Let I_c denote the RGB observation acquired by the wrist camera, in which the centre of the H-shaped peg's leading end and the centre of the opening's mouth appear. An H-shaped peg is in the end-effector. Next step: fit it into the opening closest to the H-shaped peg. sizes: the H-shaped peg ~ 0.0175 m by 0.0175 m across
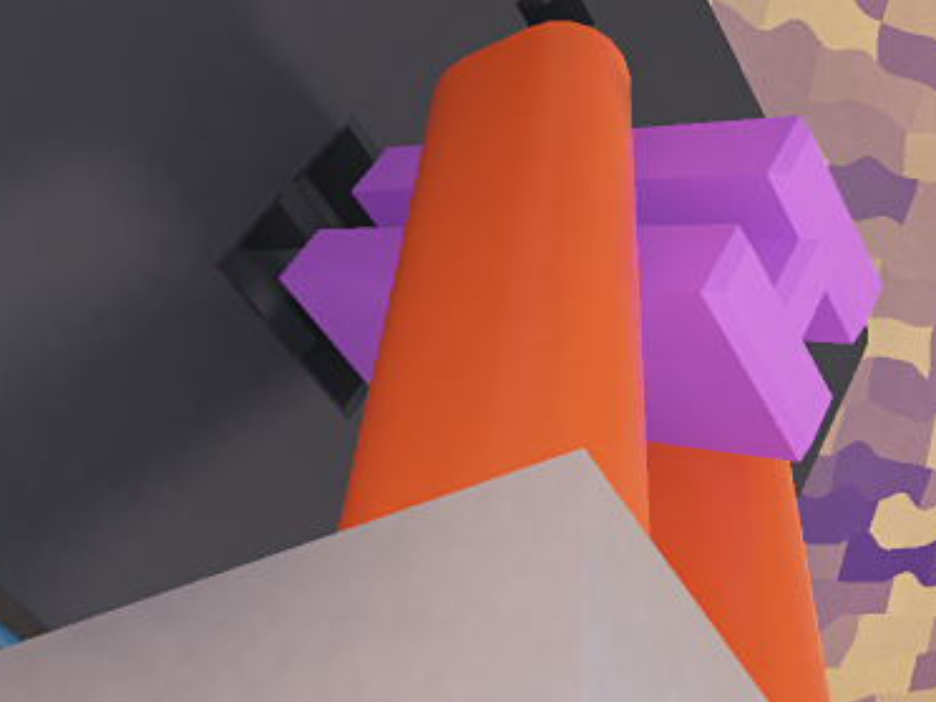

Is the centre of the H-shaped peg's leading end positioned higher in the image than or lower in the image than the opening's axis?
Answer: lower
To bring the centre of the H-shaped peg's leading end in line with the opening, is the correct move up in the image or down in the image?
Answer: up
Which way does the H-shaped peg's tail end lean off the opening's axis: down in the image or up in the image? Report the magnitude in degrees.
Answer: 0°
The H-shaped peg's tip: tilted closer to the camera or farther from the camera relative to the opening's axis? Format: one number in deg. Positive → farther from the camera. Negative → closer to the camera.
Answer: 0
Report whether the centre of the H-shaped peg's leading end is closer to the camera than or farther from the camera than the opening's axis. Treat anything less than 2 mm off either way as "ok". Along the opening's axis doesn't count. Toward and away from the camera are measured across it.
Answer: ok
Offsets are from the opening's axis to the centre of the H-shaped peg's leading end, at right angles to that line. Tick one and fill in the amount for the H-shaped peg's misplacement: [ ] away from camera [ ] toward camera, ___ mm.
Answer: Away from camera, 0.9 mm
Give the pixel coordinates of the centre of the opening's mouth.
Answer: x=350, y=266
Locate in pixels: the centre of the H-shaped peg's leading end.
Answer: x=380, y=275
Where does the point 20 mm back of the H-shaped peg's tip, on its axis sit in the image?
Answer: x=532, y=280
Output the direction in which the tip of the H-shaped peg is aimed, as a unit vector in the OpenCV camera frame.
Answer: [-0.76, 0.01, 0.66]
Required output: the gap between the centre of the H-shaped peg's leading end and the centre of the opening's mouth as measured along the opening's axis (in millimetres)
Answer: 3.5
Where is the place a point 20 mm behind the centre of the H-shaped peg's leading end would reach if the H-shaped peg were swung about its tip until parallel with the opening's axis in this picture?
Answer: x=531, y=278
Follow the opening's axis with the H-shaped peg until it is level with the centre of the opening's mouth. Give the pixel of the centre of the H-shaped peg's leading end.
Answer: x=357, y=275
